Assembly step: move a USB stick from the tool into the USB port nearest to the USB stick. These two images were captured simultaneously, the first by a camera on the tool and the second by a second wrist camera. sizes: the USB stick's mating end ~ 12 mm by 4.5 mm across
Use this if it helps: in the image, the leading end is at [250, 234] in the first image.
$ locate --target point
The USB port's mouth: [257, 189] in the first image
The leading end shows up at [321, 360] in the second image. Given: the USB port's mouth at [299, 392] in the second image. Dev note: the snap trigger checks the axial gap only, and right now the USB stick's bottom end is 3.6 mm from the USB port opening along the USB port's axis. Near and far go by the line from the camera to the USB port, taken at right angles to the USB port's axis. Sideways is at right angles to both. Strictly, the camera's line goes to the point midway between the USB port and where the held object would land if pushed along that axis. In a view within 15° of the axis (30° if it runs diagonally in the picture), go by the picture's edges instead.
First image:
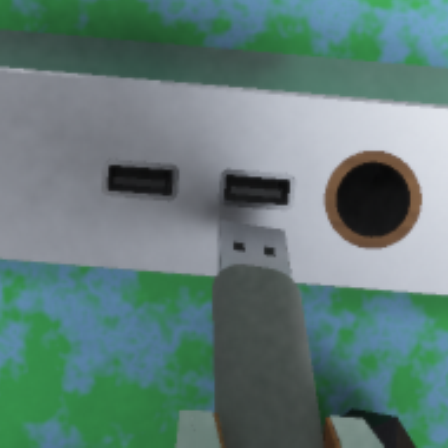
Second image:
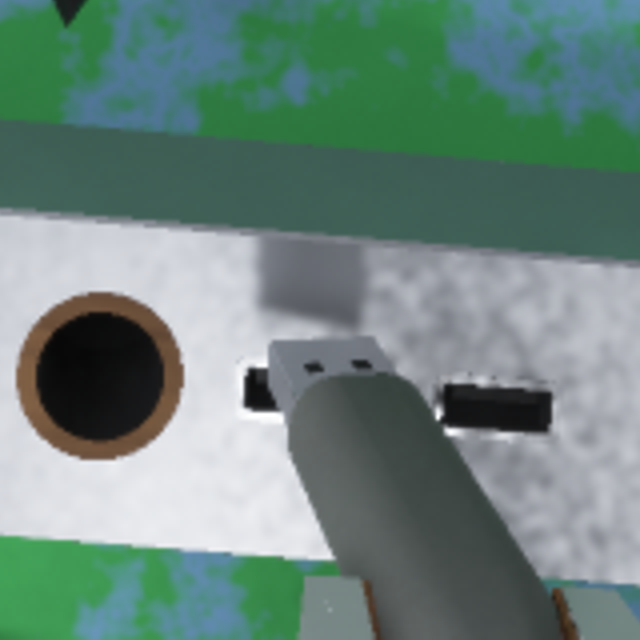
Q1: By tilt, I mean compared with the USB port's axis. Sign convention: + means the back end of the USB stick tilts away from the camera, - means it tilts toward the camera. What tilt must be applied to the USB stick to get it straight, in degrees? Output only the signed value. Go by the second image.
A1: +7
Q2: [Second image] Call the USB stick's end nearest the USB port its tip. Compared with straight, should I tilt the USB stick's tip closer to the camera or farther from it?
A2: Closer to the camera.
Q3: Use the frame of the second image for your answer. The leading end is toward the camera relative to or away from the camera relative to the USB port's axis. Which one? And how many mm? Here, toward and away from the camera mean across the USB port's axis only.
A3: Toward, 5.7 mm
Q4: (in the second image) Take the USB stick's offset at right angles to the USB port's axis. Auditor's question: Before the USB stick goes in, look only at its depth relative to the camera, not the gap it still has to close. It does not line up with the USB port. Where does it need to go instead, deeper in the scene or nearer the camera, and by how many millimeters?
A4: Deeper in the scene, 5.7 mm
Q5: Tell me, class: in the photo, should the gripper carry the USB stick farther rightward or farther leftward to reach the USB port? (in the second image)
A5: It should carry it farther leftward.
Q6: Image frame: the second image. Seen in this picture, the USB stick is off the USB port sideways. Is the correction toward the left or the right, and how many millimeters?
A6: Toward the left, 3.1 mm
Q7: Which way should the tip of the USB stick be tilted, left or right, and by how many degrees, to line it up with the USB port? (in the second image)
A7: Right, 10 degrees
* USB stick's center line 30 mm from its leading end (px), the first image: [265, 399]
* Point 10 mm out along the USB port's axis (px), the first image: [270, 223]
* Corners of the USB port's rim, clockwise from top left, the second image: [245, 365], [356, 374], [352, 418], [241, 409]
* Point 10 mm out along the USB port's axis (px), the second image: [311, 465]
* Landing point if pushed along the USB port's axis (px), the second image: [316, 336]
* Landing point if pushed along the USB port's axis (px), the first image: [246, 222]
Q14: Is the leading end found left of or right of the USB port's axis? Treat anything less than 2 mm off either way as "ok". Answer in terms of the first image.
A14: Left
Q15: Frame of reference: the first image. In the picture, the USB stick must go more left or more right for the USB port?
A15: More right
